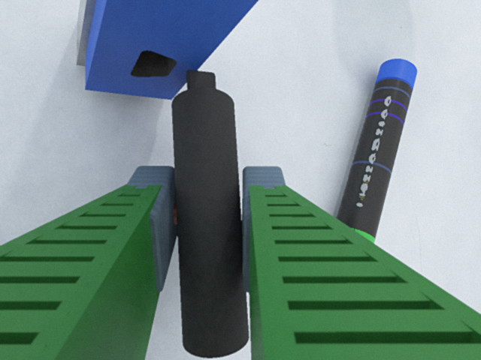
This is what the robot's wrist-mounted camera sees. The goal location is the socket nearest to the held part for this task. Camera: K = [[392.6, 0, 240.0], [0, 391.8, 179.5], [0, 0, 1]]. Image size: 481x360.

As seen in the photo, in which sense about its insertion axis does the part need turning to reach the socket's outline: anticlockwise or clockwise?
clockwise

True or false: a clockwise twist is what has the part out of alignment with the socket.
False

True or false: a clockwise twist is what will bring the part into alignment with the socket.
True

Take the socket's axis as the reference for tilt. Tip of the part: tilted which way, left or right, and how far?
2° to the left

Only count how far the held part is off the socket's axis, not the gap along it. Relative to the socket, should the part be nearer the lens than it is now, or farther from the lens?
Nearer

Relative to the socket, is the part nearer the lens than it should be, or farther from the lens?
Farther

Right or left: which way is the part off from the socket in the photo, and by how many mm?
Right, 12 mm

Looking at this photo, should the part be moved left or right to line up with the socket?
It should be moved left.
